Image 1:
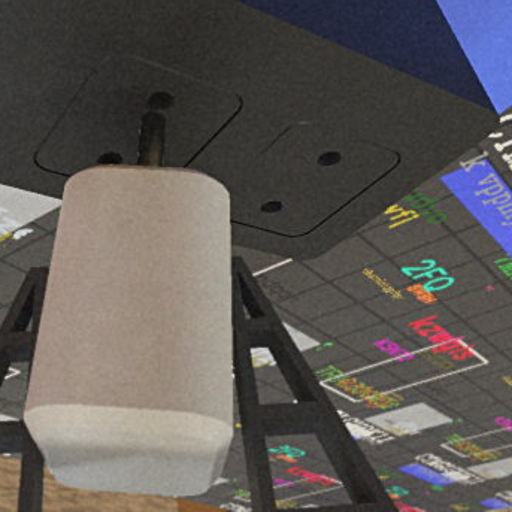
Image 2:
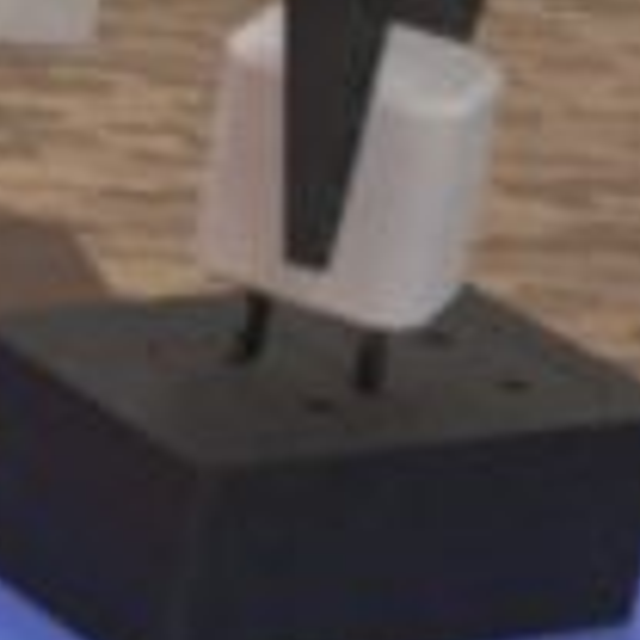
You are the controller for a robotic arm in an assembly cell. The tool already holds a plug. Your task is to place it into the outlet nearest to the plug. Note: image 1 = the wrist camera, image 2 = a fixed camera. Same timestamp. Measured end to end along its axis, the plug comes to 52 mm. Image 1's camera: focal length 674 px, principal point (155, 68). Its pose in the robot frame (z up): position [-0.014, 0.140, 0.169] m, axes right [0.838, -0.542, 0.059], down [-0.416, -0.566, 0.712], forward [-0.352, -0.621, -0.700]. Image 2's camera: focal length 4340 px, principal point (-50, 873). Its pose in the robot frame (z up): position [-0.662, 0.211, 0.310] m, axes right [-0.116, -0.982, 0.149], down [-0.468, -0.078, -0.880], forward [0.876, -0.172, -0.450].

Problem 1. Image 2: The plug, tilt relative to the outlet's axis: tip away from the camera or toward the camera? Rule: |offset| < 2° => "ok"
Away
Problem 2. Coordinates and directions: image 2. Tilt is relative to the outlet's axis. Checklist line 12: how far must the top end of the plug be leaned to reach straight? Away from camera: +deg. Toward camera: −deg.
7°
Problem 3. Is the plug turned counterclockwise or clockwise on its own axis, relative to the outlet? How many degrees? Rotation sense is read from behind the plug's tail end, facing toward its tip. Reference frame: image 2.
30° counterclockwise
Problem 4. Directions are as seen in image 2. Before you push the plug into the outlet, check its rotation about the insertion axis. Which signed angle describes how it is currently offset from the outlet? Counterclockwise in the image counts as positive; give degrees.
+30°
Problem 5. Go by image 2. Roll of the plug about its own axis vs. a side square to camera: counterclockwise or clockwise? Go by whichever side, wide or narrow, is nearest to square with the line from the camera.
Clockwise
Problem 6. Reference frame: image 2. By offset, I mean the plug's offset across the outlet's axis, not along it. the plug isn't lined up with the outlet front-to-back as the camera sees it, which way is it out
back, away from the camera
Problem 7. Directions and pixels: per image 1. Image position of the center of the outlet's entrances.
(134, 133)
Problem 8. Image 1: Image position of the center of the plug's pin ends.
(153, 149)
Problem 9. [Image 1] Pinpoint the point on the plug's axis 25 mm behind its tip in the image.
(143, 276)
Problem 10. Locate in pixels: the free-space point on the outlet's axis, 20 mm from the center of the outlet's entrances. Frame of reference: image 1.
(139, 228)
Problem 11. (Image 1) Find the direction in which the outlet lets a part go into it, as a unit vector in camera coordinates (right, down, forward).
[-0.06, -0.71, 0.70]
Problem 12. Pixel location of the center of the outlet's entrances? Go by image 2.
(279, 382)
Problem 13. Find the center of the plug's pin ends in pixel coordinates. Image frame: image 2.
(307, 370)
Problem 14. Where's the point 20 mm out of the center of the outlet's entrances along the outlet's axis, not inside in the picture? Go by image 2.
(304, 255)
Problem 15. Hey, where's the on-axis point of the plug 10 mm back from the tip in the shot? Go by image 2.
(318, 310)
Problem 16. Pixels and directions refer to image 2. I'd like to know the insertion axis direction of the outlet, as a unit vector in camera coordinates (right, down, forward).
[-0.15, 0.88, 0.45]
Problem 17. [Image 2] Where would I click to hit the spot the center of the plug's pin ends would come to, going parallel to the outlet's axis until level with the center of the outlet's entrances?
(305, 381)
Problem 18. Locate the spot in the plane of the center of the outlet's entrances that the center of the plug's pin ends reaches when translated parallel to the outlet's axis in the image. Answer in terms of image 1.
(153, 141)
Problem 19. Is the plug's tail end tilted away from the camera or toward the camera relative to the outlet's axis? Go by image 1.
Away
